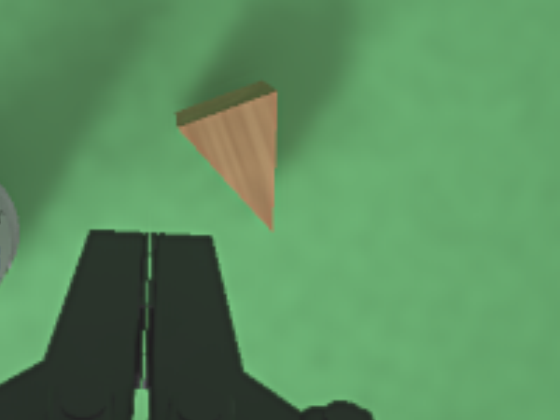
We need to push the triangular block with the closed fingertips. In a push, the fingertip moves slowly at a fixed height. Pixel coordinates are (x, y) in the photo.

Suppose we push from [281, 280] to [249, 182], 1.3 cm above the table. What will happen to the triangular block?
It slides along with almost no turn.
